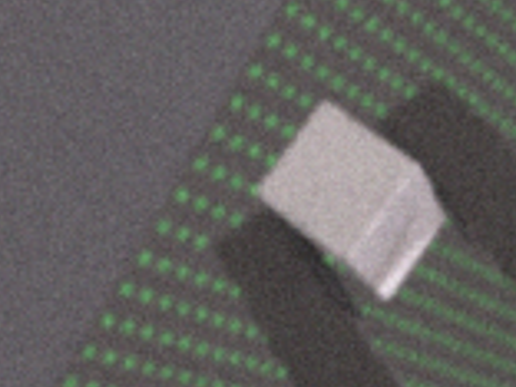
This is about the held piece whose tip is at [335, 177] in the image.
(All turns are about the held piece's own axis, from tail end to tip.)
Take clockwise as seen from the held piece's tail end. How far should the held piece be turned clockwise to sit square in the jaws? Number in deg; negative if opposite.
-17
